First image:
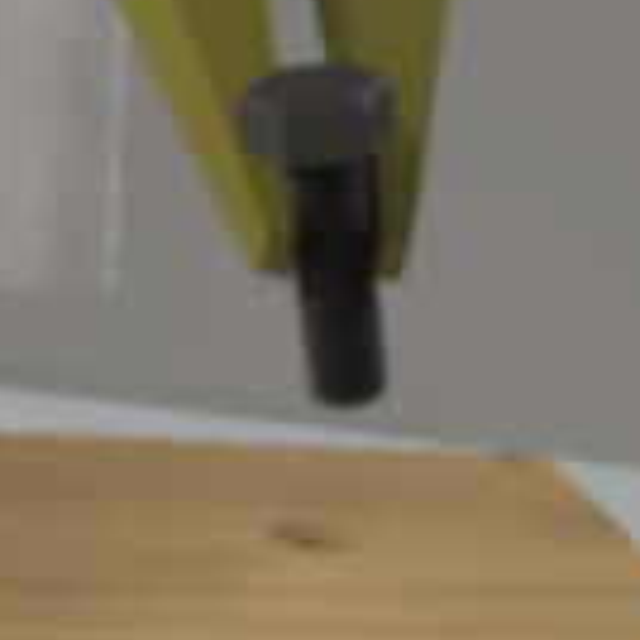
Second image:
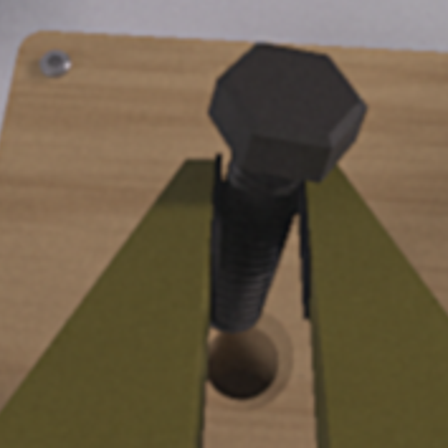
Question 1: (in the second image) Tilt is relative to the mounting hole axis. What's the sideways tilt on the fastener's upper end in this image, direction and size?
Right, 13°

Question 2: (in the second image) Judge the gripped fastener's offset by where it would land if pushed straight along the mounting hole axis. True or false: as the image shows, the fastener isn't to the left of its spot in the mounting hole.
False

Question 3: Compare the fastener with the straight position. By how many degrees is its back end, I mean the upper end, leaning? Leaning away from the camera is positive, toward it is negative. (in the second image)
+16°

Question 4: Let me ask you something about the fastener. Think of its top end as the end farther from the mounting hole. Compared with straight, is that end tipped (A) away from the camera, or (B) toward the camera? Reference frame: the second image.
A

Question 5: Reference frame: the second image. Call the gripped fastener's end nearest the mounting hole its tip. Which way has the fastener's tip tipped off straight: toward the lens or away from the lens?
Toward the lens, by 16°.
